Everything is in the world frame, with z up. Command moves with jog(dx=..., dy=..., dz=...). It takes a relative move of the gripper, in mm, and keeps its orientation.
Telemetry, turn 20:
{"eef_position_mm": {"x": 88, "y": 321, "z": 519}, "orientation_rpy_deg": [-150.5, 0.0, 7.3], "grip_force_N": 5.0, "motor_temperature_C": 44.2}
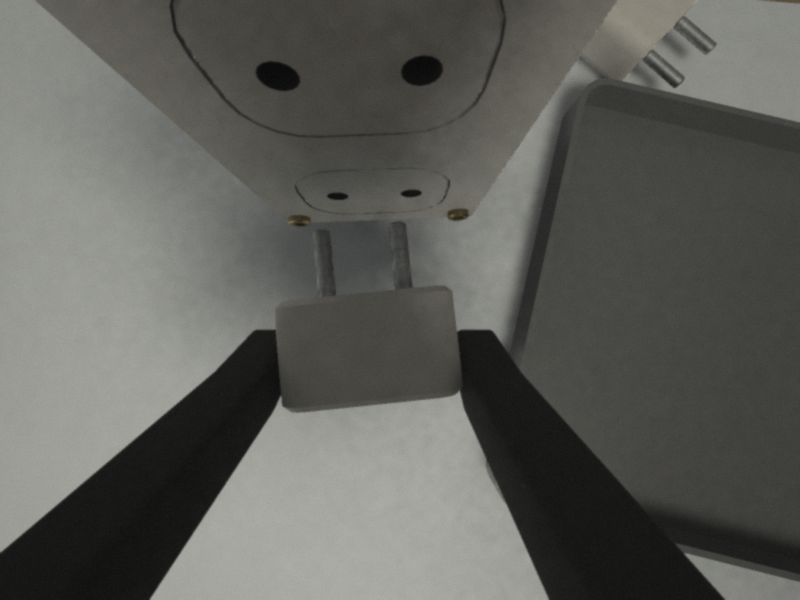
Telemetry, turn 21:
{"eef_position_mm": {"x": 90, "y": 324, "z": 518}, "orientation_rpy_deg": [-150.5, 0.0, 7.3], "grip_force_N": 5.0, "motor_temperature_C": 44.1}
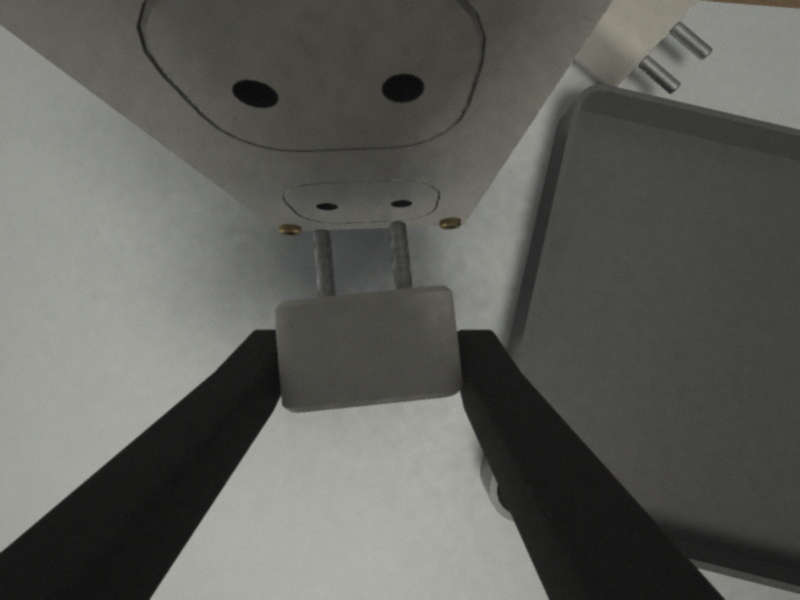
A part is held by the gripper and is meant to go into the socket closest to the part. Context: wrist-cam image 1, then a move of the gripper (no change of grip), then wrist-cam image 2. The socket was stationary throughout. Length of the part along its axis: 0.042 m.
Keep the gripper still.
jog(dx=0, dy=0, dz=0)
